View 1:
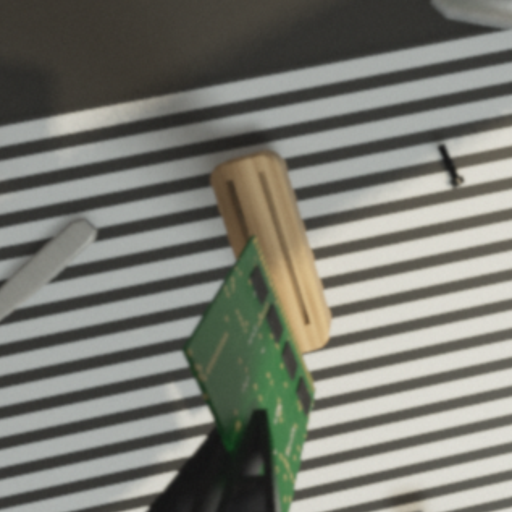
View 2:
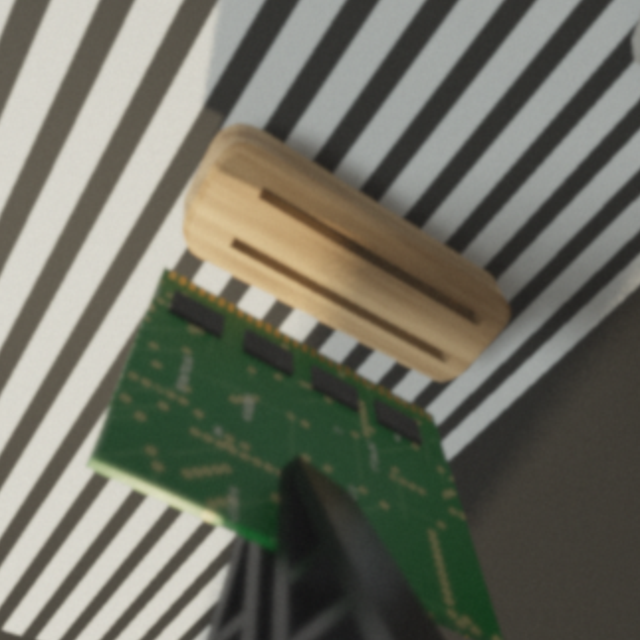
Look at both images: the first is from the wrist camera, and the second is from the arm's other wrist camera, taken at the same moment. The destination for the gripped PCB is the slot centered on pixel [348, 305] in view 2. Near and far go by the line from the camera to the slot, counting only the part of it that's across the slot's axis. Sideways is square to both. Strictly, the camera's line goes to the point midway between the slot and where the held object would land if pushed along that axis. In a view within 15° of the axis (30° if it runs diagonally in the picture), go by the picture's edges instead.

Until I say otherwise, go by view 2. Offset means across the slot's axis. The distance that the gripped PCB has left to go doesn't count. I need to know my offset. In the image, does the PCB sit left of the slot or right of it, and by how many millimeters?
Left of it, 11 mm

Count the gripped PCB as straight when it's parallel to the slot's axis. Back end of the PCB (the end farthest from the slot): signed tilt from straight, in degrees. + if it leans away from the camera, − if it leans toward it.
-9°

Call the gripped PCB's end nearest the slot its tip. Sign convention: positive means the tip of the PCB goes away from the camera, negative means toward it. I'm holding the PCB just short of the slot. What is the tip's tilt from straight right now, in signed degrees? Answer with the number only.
9

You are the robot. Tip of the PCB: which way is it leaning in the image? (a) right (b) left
a

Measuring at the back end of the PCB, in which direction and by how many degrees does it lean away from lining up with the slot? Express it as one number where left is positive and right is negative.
+3°

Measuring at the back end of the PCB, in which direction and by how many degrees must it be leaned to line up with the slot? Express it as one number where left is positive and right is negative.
-3°

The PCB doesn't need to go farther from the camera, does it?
Yes, it does.

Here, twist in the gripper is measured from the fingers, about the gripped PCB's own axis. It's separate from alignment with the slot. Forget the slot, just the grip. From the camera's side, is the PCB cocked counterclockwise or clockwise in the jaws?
counterclockwise

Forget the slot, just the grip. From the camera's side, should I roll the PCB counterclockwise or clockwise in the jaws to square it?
clockwise

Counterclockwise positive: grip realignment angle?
-11°
